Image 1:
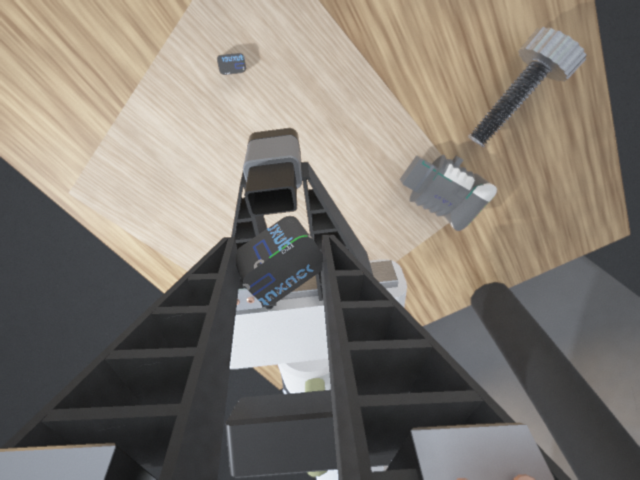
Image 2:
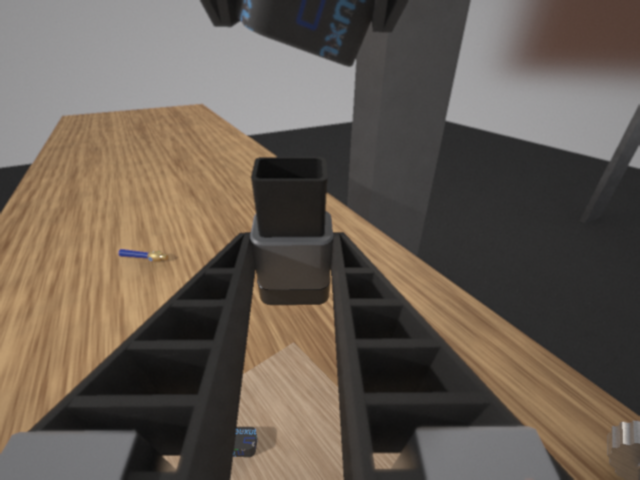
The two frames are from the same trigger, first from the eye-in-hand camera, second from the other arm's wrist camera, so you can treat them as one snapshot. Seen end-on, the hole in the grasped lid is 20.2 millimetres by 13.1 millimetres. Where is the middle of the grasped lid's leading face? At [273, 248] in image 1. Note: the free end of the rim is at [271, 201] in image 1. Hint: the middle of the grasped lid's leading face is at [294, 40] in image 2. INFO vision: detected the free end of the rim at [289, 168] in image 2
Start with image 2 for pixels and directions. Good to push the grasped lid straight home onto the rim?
No. Tilt the grasped lid's back end 20.6 degrees left and 2.5 degrees to the near side, pivoting on its leading end. Turn it 19.5 degrees clockwise, as seen from its back end. Move the grasped lid 0.002 m left and 0.001 m to the near side. Then push it straight on.
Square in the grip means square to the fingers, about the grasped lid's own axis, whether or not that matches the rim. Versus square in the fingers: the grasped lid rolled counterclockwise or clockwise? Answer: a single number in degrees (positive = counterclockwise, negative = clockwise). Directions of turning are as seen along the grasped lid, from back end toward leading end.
28.1
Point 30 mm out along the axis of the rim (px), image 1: [267, 257]
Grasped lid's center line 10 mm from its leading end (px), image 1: [284, 268]
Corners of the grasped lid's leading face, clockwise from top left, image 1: [228, 254], [292, 210], [314, 243], [256, 283]
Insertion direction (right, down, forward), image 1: [-0.05, -0.67, 0.74]
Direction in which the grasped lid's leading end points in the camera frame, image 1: [-0.39, -0.54, 0.74]
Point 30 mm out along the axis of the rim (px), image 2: [283, 26]
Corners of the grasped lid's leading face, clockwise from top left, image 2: [230, 8], [329, 47], [358, 71], [246, 30]
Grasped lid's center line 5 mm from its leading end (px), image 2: [303, 11]
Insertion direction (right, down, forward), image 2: [-0.01, 0.73, 0.69]
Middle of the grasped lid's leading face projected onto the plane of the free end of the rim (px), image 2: [297, 165]
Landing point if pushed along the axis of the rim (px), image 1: [276, 198]
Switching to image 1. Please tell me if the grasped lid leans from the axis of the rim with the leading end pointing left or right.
Left
